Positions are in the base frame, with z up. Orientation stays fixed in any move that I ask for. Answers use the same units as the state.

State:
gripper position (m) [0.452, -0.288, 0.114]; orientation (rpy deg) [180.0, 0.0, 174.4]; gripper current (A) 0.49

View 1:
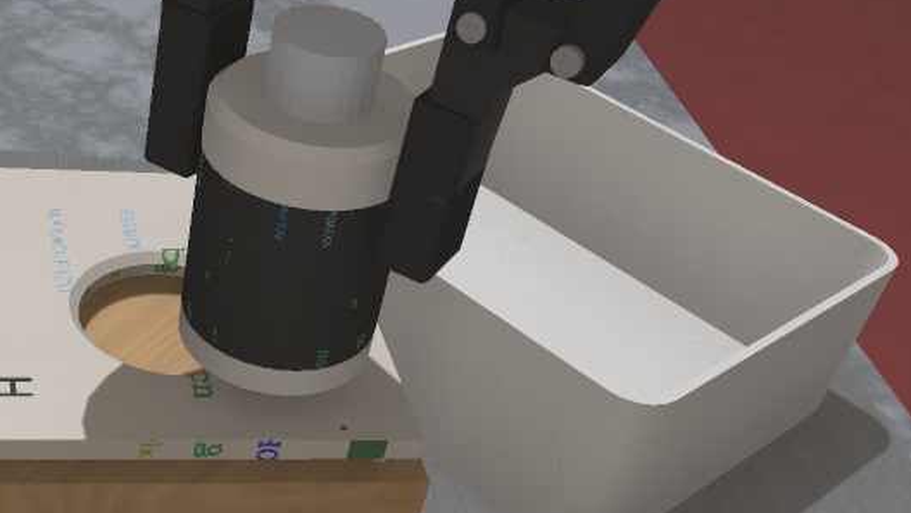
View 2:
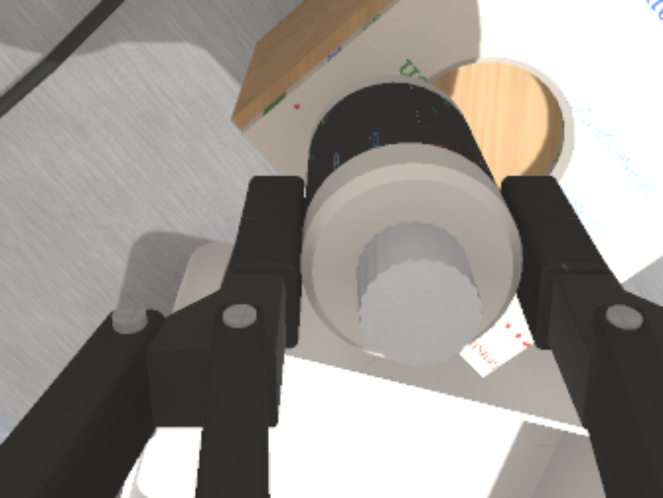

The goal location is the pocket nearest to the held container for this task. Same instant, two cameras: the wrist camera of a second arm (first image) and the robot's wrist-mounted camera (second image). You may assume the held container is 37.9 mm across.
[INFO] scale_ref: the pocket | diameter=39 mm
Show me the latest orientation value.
[180.0, 0.0, 174.4]

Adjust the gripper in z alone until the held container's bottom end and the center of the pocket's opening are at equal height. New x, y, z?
[0.452, -0.288, 0.110]
